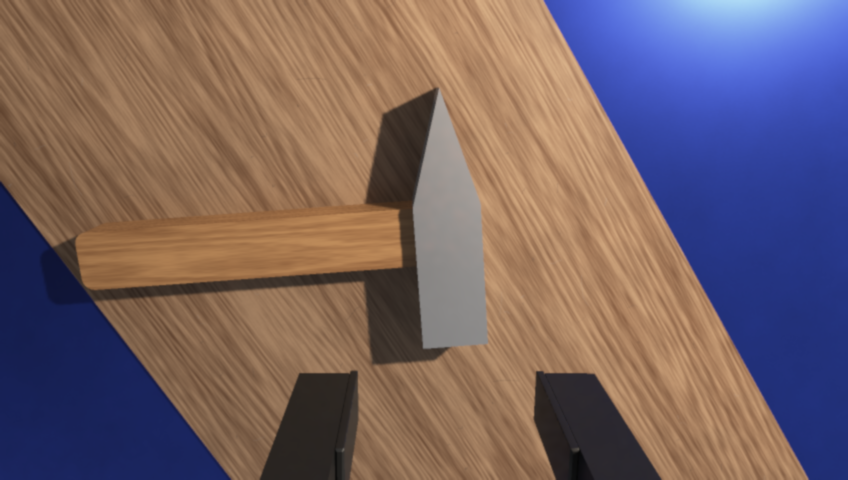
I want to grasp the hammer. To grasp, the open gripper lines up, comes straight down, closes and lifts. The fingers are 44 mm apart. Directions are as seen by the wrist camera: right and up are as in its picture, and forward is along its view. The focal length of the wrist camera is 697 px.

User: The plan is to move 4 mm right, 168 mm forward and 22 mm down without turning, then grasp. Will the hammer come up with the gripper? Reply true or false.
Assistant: false

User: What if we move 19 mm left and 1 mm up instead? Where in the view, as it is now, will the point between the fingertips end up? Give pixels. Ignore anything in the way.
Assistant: (371, 391)
